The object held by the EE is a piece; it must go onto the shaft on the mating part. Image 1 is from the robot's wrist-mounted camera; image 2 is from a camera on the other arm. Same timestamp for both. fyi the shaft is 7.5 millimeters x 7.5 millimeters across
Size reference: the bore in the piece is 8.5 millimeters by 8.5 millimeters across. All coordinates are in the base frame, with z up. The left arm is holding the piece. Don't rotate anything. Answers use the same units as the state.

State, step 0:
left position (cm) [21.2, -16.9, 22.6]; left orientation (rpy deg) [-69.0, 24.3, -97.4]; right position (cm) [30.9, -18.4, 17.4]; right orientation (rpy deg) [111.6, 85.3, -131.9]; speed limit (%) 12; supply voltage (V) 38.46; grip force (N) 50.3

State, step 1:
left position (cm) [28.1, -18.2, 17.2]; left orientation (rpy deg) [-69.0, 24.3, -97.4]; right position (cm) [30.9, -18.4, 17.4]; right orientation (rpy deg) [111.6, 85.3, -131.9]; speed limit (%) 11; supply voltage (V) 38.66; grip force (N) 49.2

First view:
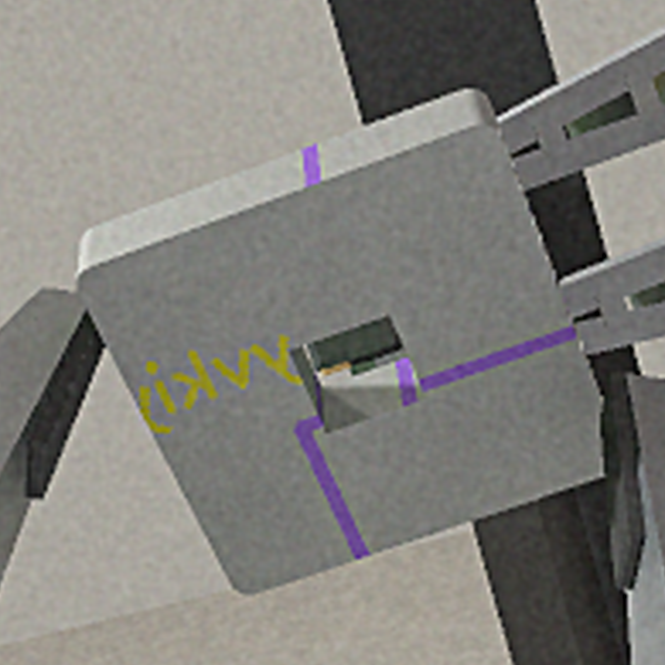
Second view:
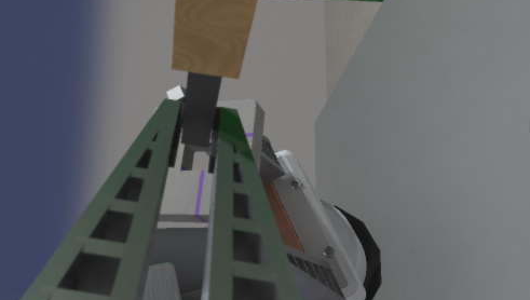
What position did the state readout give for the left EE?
[28.1, -18.2, 17.2]
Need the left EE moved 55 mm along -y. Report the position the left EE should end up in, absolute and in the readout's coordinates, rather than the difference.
[28.1, -23.7, 17.2]
